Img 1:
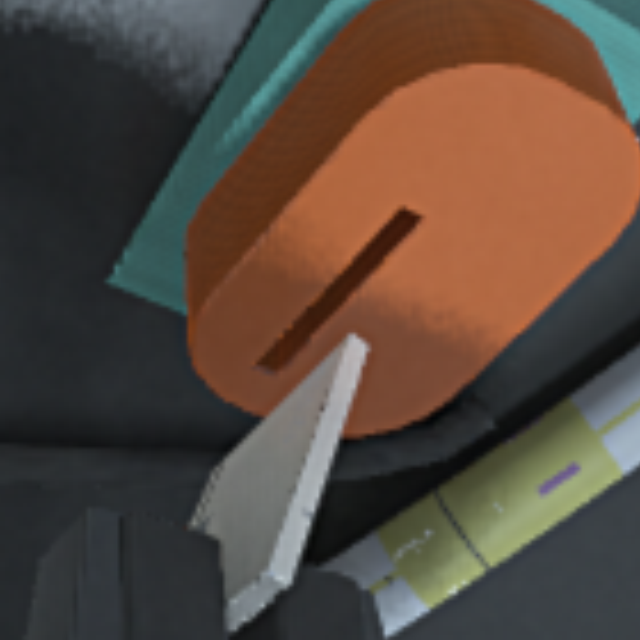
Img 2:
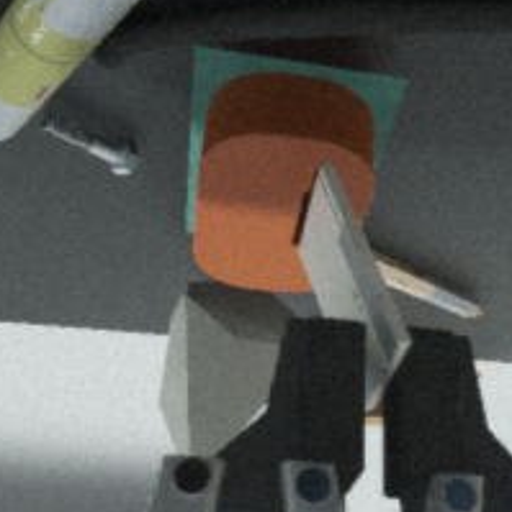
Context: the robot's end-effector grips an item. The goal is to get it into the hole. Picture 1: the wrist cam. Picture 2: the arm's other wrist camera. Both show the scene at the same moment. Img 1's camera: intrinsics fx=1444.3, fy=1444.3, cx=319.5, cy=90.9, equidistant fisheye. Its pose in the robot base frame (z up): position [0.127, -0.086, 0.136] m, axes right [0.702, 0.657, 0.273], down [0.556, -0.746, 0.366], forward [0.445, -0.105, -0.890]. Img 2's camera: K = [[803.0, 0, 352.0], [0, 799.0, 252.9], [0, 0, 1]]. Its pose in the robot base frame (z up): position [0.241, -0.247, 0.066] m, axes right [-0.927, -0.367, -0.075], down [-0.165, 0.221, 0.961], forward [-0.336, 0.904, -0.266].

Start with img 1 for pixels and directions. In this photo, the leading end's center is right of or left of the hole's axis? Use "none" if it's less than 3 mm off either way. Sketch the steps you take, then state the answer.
Leading end at [288, 410], hole at [336, 297]
Gap along the axis ≈ 7.0 mm
Pushed straight in, it lands at [281, 357]
Its miss has a component of 62.6 px left
Scale that way ≈ 10.15 px/mm
Offset = 62.6 / 10.15 = 6.2 mm
Answer: left
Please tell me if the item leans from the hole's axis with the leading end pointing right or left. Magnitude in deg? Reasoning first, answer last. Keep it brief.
Leading end at [288, 410]
20 mm back along its center line: [234, 549]
If it were straight, that would be at [308, 581]
The difference has a component of 67.4 px left
At about 11.48 px/mm, that's 67.4 / 11.48 = 5.9 mm
Its tail end leans asin(5.9 / 20) = 17° that way, so its leading end points right
Answer: right, 17 degrees
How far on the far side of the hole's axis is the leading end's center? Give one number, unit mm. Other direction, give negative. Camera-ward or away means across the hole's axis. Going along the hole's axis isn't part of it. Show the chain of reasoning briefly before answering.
Img 1: leading end at [288, 410], hole at [336, 297]
Img 2: leading end at [313, 209], hole at [308, 210]
Let g be the gap along the axis, d the offset away from img 1's camera, and s the offset to the right in img 1
s ≈ -6.2 mm
In img 1 it looks 10.2 mm out along the axis: 0.72 g + 0.69 d + 0.02 s = 10.2
In img 2 it looks -0.1 mm out along the axis: 0.81 g - 0.49 d + 0.32 s = -0.1
Solving: g = 7.0 mm, d = 7.7 mm
Answer: +7.7
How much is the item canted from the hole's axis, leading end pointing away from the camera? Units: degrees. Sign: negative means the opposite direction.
+13
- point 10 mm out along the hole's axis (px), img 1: [349, 373]
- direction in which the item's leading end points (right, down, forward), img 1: [0.21, -0.43, 0.88]
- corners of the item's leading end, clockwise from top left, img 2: [319, 165], [332, 163], [309, 248], [297, 250]
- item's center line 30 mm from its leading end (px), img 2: [379, 368]
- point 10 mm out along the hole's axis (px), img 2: [305, 256]
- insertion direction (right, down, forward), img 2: [0.02, -0.84, 0.54]
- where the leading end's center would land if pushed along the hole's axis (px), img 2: [315, 176]
